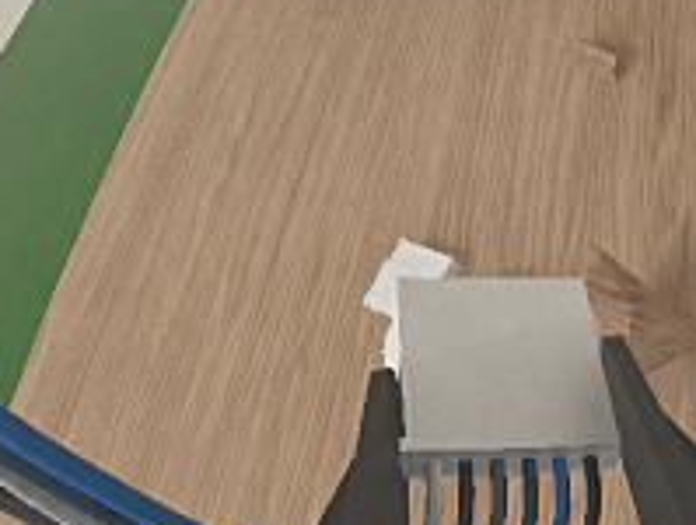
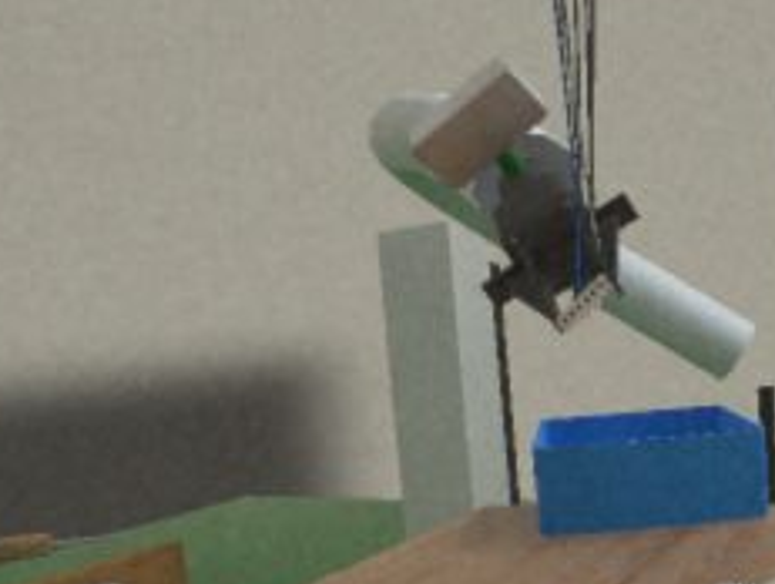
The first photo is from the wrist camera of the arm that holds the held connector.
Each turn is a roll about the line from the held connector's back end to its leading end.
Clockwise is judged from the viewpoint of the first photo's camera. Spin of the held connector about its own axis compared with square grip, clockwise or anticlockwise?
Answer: Clockwise

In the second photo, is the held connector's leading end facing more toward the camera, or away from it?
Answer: Toward

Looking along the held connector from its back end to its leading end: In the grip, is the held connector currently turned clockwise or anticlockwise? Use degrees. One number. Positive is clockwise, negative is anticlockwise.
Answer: 13
